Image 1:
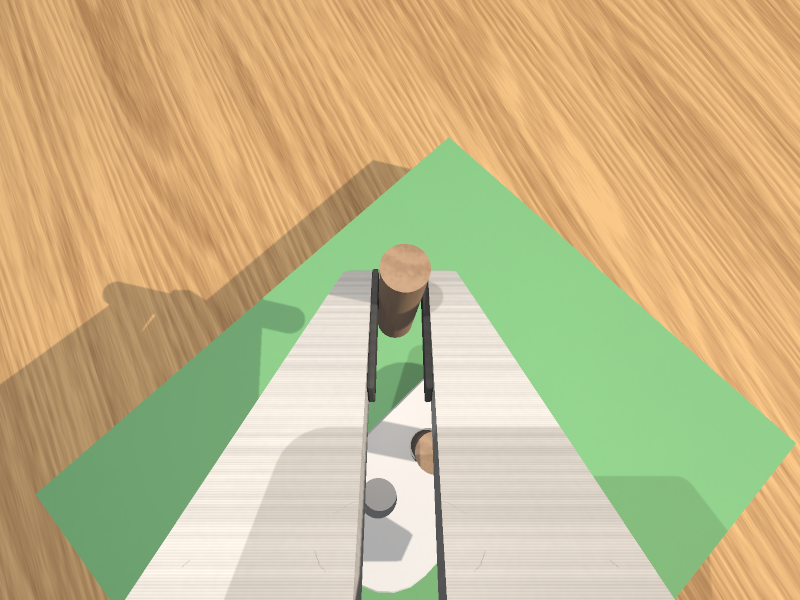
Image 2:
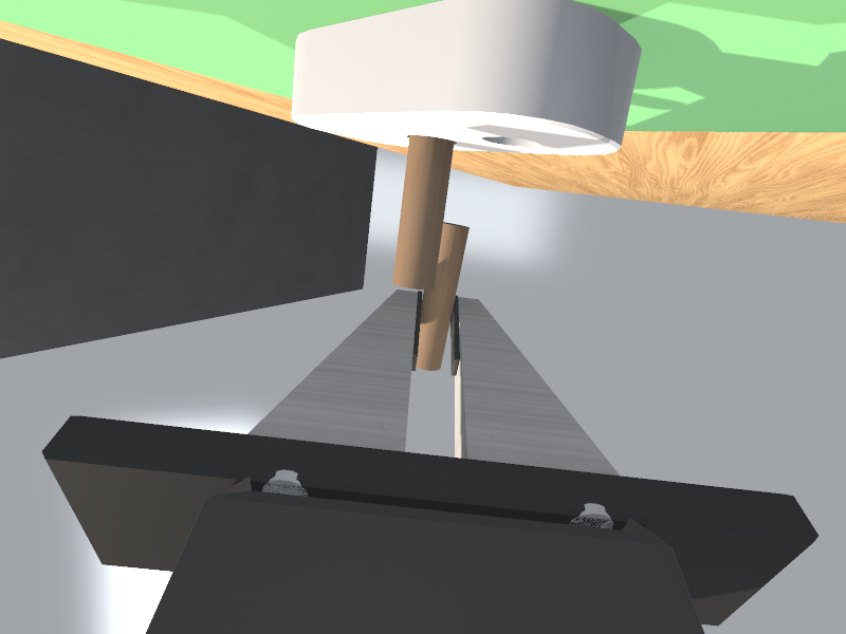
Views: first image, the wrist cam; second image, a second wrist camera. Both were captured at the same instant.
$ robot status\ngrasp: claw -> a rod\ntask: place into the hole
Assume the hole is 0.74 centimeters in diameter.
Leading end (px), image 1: x=395, y=320
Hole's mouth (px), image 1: x=378, y=498
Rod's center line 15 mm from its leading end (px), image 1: x=399, y=299
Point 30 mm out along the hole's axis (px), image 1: x=367, y=531
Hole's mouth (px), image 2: x=511, y=141
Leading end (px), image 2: x=453, y=224
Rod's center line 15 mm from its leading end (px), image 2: x=438, y=297
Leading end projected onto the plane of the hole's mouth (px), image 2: x=462, y=158
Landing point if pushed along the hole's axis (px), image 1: x=395, y=333

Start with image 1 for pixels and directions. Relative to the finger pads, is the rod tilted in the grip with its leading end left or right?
Left

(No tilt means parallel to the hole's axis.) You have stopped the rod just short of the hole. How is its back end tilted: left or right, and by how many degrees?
Right, 3°

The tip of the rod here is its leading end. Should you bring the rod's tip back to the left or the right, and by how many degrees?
The right, 3°

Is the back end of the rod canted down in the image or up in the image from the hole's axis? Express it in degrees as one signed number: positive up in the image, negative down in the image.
0

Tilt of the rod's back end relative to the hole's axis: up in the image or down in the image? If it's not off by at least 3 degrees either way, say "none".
none

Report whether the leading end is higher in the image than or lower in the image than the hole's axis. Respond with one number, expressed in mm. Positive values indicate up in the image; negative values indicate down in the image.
+33

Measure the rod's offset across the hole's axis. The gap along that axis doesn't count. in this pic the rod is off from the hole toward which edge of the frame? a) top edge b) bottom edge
a
